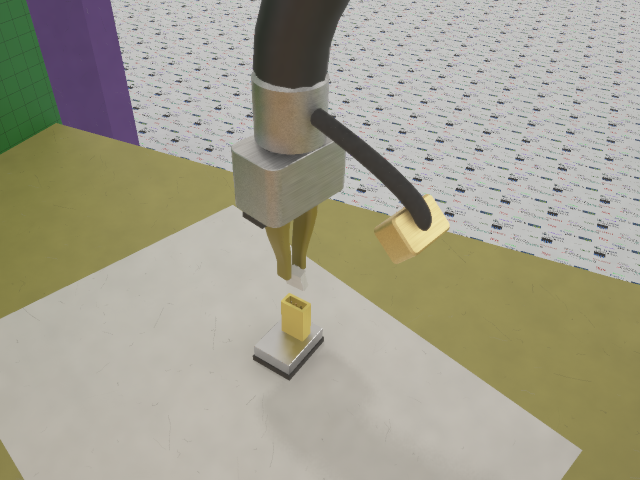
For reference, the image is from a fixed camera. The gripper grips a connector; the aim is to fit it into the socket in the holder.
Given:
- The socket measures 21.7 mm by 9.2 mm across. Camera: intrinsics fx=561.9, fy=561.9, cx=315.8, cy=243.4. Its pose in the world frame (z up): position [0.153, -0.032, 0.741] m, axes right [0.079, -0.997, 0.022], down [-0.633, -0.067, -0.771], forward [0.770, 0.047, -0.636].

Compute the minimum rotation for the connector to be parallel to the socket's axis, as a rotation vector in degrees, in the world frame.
[8, 14, 0]
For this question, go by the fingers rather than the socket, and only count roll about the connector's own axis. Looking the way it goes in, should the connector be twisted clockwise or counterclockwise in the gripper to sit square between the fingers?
It should be twisted clockwise in the gripper.
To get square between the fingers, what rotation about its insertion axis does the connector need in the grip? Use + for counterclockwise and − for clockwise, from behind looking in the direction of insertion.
-10.2°
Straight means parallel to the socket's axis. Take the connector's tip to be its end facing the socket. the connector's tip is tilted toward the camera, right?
no
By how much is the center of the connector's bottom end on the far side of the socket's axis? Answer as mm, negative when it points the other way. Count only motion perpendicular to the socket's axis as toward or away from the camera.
-2
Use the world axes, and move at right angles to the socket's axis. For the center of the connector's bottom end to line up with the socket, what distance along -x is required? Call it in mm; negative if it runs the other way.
-2
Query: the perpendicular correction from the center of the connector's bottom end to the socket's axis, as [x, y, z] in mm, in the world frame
[1.9, 1.6, 0.0]
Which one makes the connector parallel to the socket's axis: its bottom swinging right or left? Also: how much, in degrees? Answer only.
left, 9.7°
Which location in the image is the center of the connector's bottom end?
x=297, y=284
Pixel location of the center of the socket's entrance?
x=296, y=302
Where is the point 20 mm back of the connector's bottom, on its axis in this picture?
x=293, y=272
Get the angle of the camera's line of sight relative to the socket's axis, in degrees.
44.5°
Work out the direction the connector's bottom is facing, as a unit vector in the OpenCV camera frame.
[0.14, 0.60, 0.78]
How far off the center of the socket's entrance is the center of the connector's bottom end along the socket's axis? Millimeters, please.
27 mm
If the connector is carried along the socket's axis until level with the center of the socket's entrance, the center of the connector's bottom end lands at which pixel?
x=297, y=304
